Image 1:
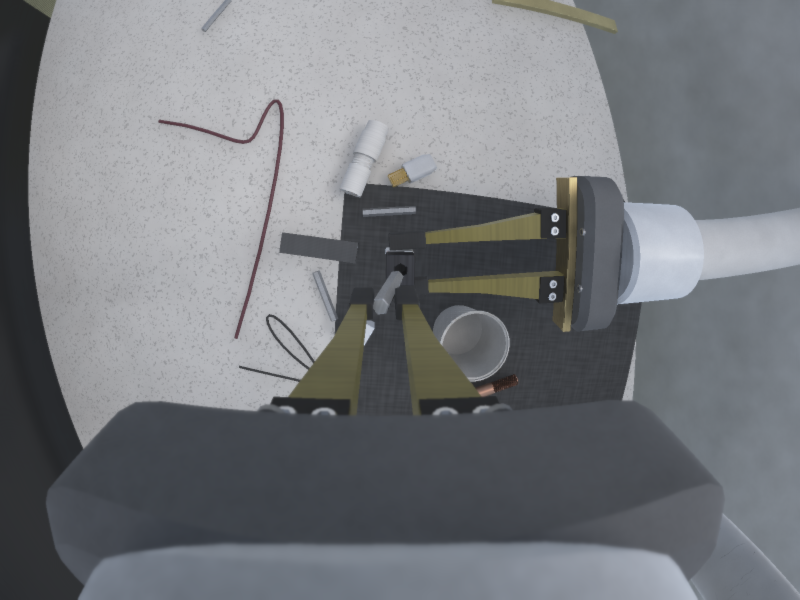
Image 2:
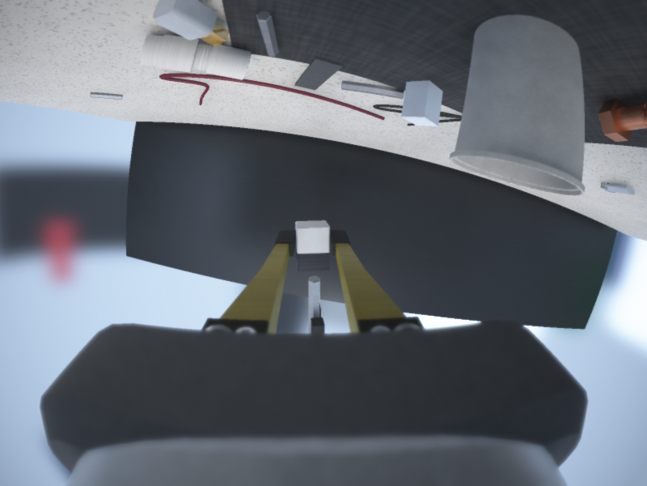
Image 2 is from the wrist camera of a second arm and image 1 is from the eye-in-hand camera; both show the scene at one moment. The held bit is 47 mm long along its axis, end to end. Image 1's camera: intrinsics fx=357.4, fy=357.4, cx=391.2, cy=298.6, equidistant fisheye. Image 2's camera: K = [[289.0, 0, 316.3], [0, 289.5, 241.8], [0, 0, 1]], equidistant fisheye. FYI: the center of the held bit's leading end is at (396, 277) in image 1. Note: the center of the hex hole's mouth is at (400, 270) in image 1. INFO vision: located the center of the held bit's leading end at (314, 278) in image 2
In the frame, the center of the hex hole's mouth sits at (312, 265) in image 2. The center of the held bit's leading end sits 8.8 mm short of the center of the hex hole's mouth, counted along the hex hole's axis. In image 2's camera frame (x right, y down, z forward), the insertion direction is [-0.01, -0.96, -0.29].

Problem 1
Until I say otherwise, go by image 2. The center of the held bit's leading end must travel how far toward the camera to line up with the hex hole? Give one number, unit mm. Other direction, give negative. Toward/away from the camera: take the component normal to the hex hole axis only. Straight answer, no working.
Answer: 2.5
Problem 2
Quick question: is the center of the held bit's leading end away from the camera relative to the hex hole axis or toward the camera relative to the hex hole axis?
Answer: away
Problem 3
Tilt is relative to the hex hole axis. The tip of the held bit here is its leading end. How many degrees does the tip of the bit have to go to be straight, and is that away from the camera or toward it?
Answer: 10°, away from the camera
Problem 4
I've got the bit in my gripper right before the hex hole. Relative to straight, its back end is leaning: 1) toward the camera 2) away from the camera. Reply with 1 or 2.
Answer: 2
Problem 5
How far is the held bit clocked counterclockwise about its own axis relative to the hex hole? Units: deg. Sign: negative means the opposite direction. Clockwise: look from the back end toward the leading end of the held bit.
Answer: -19
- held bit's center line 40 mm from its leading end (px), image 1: (383, 301)
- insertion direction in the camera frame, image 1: [-0.02, -0.32, 0.95]
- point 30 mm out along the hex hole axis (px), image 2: (313, 312)
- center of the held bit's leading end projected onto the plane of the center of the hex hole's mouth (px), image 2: (314, 264)
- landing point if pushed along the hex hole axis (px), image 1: (396, 272)
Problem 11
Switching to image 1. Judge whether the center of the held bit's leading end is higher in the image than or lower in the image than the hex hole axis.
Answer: lower
